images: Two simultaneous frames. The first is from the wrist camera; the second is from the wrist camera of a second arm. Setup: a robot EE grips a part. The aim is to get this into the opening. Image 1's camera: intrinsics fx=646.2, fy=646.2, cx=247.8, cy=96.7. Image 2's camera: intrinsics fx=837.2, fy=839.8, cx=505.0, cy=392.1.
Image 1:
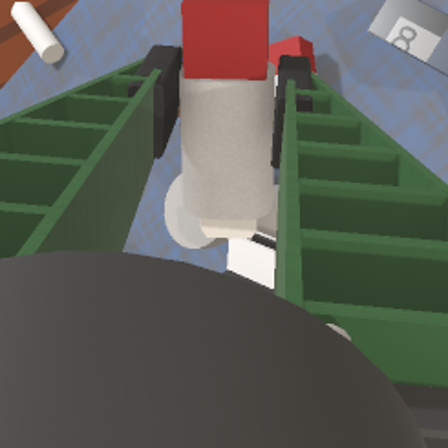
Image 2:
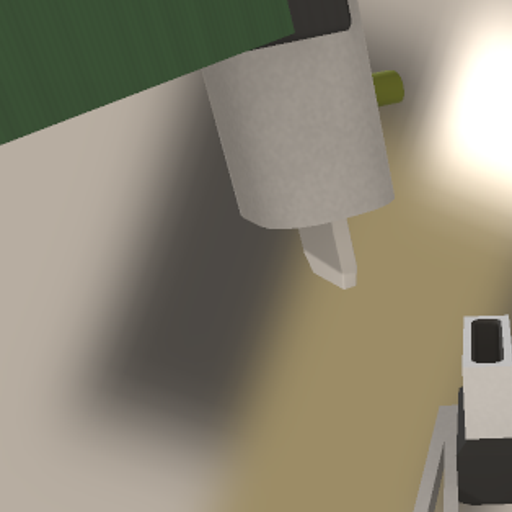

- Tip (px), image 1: [228, 236]
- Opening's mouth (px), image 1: [263, 240]
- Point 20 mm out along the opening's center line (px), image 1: [268, 178]
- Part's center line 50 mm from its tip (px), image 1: [227, 55]
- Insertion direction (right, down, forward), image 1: [-0.07, 0.96, 0.28]
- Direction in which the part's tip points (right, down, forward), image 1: [0.00, 0.93, 0.36]
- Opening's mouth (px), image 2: [487, 339]
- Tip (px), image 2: [334, 278]
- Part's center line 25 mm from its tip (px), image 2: [292, 98]
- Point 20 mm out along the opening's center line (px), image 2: [482, 210]
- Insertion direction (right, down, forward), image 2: [0.02, 0.89, 0.45]
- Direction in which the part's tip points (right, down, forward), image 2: [0.13, 0.89, 0.44]
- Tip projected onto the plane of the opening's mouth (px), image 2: [342, 350]
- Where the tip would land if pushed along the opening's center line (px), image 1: [226, 273]
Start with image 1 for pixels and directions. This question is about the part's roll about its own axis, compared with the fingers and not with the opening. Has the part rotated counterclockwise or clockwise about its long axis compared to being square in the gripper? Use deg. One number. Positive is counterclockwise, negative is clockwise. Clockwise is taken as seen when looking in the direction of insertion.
0.1
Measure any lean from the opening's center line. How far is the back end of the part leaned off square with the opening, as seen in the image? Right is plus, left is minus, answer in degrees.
-3.7°
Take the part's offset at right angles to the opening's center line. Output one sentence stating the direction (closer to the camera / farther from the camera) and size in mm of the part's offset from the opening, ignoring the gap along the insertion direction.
The part is 19.7 mm closer to the camera.
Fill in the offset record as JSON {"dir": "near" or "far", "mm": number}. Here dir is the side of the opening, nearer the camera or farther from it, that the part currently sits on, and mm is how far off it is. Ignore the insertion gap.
{"dir": "near", "mm": 19.7}
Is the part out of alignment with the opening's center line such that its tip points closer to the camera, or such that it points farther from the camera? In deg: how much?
Farther, 5.0 deg
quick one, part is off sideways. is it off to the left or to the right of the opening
to the left
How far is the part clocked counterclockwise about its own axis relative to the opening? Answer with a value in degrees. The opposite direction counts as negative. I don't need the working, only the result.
31.3
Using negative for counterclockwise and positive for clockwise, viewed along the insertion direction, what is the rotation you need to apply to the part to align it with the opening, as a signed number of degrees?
+31.3°
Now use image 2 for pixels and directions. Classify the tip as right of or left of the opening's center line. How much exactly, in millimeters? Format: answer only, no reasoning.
Left, 22.0 mm
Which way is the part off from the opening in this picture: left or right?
left
